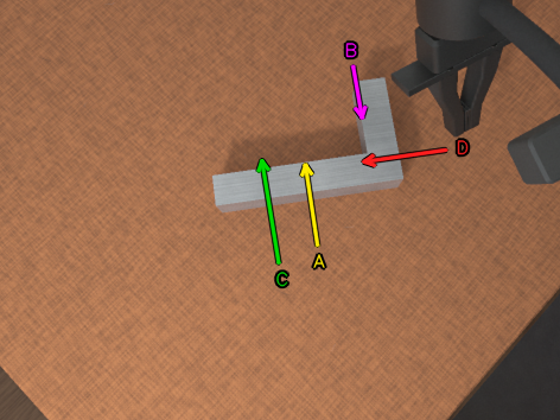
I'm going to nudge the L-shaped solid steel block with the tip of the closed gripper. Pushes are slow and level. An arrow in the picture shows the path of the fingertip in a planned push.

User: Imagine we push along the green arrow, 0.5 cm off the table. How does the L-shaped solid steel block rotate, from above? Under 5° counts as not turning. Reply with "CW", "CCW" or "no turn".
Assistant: CW
